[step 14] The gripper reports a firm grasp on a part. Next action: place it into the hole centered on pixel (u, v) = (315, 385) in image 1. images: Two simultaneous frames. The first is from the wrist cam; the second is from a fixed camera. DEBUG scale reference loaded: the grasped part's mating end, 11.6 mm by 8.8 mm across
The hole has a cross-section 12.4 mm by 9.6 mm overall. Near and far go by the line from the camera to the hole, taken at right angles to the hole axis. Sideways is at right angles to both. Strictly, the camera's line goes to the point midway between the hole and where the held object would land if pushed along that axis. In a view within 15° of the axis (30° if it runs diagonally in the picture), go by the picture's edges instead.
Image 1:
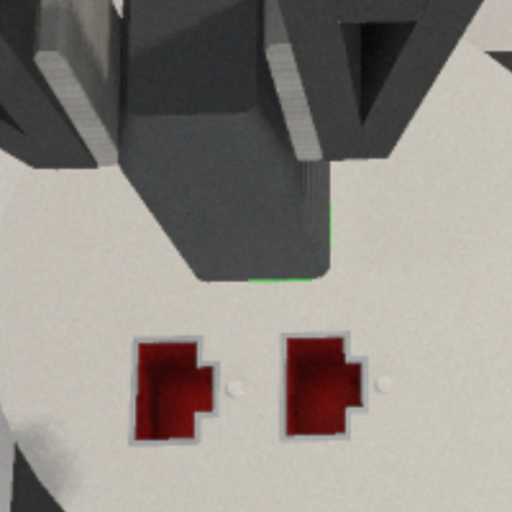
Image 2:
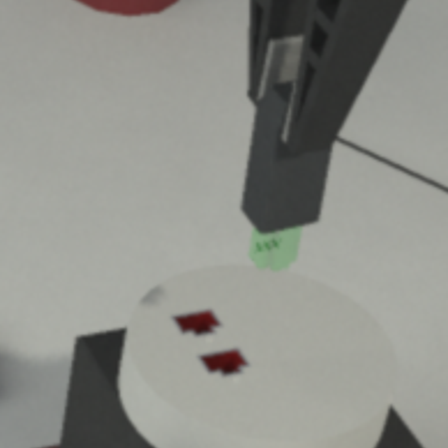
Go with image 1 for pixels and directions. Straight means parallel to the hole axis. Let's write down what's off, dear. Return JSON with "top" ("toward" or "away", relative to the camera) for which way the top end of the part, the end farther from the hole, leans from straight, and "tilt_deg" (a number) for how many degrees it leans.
{"top": "toward", "tilt_deg": 3}
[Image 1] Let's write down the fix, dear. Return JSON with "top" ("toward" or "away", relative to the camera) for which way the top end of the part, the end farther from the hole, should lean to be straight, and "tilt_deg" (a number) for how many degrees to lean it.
{"top": "away", "tilt_deg": 3}
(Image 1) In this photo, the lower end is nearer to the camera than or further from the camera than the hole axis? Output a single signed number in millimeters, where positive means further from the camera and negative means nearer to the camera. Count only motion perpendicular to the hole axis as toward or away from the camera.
8.4
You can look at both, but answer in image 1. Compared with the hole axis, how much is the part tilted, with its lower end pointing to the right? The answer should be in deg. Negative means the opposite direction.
1
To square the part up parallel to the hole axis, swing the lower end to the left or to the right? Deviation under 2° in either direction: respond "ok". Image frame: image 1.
ok
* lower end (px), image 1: (280, 229)
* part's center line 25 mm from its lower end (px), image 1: (249, 158)
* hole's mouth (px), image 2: (223, 360)
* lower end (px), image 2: (272, 258)
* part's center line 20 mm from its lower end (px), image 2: (282, 201)
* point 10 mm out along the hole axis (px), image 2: (229, 334)
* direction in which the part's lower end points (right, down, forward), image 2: [-0.01, 0.70, 0.71]
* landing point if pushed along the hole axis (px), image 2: (250, 354)
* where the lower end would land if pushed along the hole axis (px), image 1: (312, 317)
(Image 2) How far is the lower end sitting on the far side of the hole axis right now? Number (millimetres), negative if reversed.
5.3
